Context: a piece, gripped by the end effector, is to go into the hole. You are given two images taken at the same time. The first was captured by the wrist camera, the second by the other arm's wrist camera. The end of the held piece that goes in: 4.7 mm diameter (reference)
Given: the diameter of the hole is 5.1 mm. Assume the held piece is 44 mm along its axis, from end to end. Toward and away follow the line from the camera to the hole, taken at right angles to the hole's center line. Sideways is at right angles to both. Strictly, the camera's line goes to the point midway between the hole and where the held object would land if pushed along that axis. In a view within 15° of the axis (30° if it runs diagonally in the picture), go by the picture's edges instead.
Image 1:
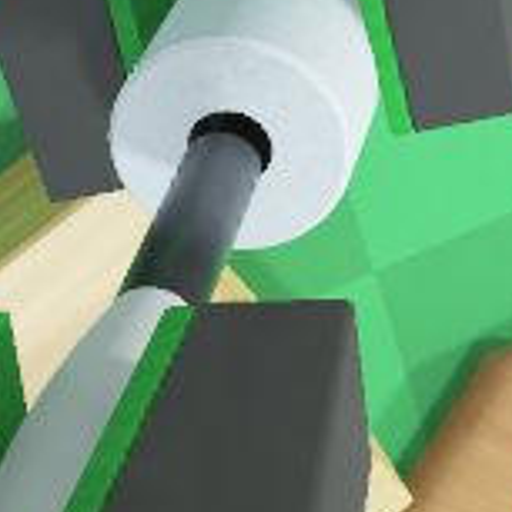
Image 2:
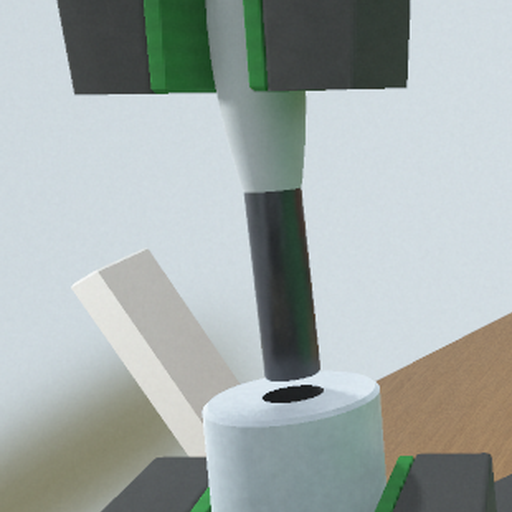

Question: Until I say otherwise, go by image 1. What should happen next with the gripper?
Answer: It's lined up and straight, so guide it straight in.
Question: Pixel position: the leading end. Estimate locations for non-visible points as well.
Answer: (222, 165)
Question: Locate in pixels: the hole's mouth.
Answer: (229, 148)
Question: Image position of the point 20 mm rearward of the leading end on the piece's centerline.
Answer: (132, 368)
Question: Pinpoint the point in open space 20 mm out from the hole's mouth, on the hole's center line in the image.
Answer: (131, 345)
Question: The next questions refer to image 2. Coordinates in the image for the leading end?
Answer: (293, 374)
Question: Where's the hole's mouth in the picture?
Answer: (293, 393)
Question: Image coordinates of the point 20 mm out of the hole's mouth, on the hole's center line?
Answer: (274, 167)
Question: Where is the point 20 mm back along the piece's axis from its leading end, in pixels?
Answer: (268, 147)
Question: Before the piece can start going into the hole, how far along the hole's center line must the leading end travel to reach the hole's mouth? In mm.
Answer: 2 mm
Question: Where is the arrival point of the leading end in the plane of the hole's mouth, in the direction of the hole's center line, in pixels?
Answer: (294, 393)
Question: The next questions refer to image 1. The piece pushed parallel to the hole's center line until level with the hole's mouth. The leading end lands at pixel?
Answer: (229, 151)
